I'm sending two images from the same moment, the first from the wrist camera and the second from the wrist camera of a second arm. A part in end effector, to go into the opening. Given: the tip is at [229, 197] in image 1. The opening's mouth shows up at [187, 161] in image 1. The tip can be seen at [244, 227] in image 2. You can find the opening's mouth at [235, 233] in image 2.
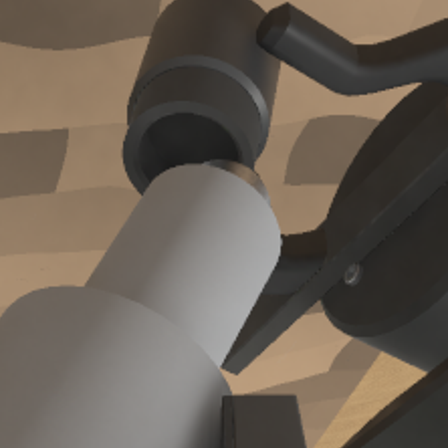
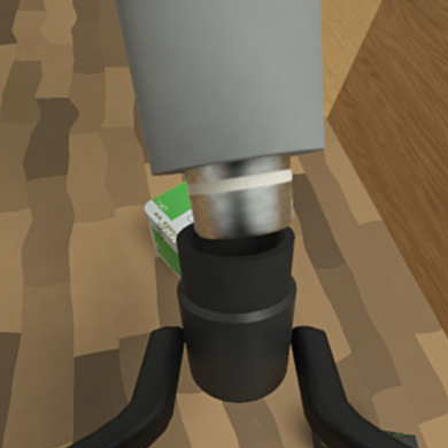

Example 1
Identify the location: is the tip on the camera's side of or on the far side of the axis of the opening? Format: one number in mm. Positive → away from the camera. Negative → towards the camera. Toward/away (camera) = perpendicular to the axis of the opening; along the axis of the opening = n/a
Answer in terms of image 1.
2
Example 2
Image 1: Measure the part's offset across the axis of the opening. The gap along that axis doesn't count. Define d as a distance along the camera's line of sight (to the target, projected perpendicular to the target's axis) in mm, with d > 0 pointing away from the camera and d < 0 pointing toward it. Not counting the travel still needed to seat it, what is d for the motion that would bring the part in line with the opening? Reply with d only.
-2
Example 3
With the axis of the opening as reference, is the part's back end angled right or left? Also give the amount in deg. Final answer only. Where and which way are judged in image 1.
13° left
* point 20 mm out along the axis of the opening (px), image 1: [169, 232]
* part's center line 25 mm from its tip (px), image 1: [177, 285]
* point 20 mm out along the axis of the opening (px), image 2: [232, 119]
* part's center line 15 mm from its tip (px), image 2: [231, 125]
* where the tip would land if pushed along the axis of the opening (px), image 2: [244, 253]
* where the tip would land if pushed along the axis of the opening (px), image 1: [232, 181]
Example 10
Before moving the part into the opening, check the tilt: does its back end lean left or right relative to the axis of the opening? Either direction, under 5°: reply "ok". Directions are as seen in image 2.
left
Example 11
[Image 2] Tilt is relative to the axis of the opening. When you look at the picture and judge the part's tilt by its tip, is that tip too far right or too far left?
The tip is too far right.
